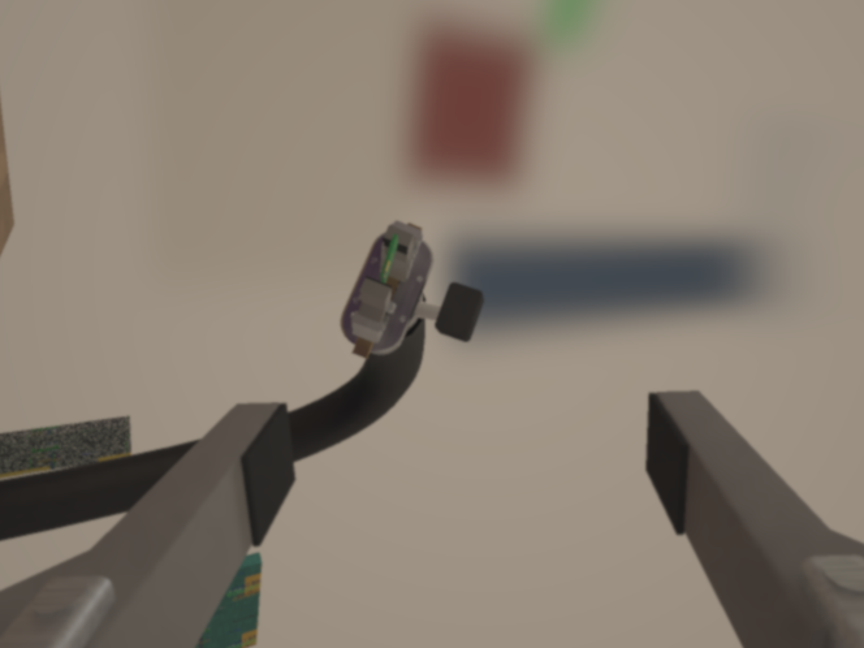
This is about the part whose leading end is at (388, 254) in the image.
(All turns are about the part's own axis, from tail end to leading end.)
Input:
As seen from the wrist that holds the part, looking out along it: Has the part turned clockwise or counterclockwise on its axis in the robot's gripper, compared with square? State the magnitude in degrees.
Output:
5° clockwise

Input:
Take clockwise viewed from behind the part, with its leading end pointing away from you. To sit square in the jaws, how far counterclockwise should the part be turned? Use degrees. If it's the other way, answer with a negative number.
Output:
5
